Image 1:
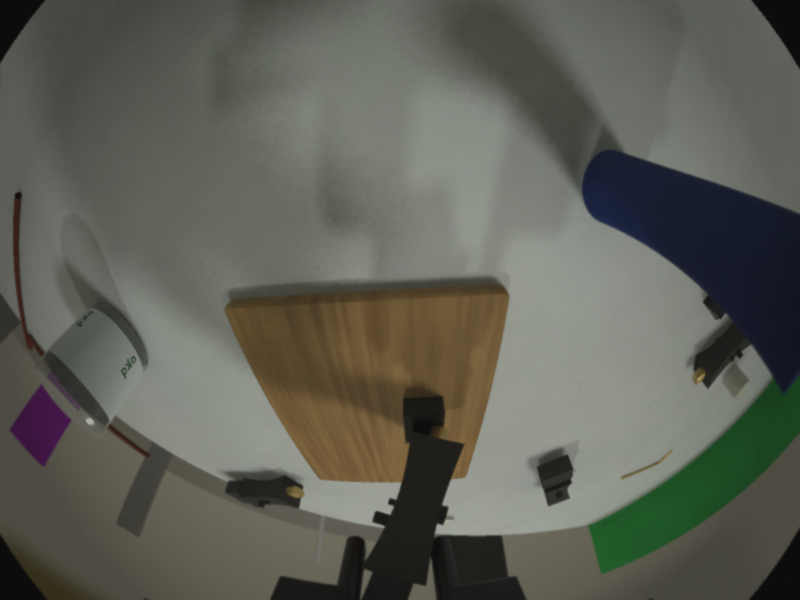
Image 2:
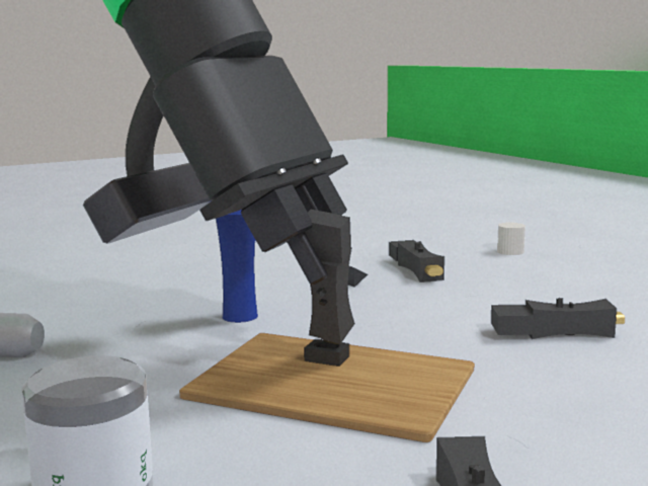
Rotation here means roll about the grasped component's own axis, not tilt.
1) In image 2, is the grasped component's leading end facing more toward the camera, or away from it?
Away
